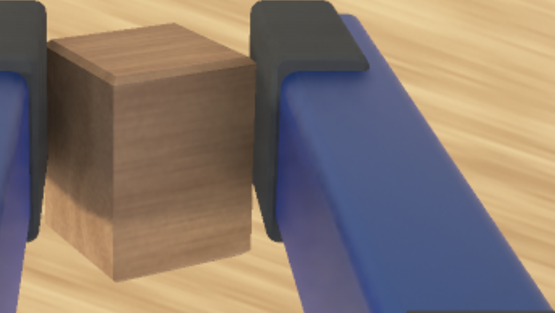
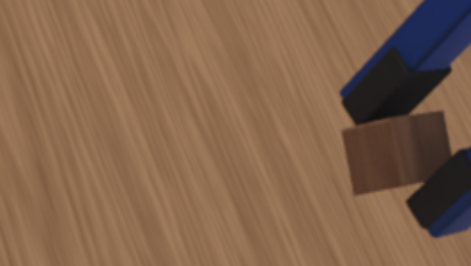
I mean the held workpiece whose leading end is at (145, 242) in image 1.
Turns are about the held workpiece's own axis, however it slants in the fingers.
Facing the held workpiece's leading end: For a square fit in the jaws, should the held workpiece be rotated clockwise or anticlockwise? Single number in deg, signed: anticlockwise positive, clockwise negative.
27

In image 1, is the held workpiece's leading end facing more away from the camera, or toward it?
Away
